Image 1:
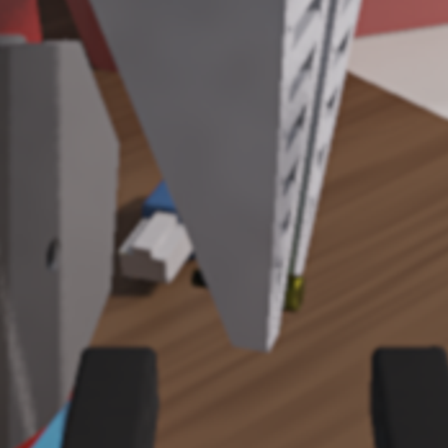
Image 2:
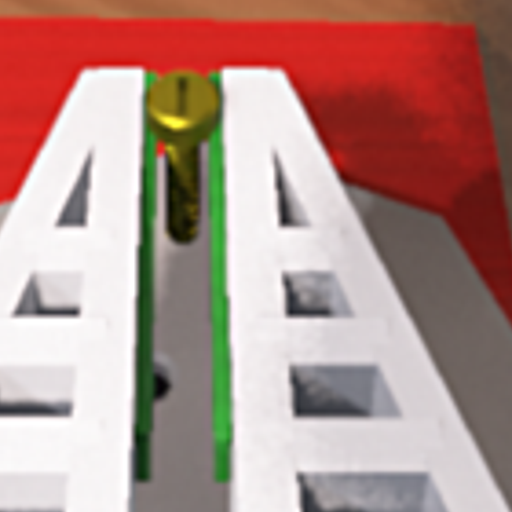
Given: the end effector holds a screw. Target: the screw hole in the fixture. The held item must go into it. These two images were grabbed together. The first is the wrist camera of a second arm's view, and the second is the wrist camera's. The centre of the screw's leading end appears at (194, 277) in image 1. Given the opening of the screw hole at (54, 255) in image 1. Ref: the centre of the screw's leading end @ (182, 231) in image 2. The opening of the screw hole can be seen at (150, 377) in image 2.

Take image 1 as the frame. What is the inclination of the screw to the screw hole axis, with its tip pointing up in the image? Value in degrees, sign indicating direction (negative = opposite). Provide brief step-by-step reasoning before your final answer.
Tip at (194, 277)
10 mm back along its center line: (257, 287)
If it were straight, that would be at (257, 287)
The difference has a component of 0.1 px down in the image
At about 6.78 px/mm, that's 0.1 / 6.78 = 0.0 mm
Its tail end leans asin(0.0 / 10) = 0° that way
Final answer: 0
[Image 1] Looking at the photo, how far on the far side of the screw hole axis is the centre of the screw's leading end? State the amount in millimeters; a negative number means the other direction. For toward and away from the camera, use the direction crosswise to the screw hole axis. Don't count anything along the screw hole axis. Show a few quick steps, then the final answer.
Image 1: tip at (194, 277), screw hole at (54, 255)
Image 2: tip at (182, 231), screw hole at (150, 377)
Let g be the gap along the axis, d the offset away from image 1's camera, and s the offset downward in image 1
s ≈ 0.0 mm
In image 1 it looks 20.9 mm out along the axis: 0.91 g + 0.41 d = 20.9
In image 2 it looks 2.9 mm across the axis (right is positive): -0.76 d + 0.65 s = 2.9
Solving: g = 24.7 mm, d = -3.8 mm
Final answer: -3.8
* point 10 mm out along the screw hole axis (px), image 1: (112, 264)
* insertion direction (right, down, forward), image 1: [-0.96, -0.15, 0.25]
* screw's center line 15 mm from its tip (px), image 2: (182, 109)
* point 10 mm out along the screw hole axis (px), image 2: (149, 312)
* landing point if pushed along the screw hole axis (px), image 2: (182, 400)
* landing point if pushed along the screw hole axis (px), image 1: (43, 253)
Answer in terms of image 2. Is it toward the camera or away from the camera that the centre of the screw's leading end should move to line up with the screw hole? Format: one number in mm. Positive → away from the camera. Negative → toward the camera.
2.5
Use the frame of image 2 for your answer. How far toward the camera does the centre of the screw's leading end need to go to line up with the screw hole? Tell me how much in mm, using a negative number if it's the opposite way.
-2.5
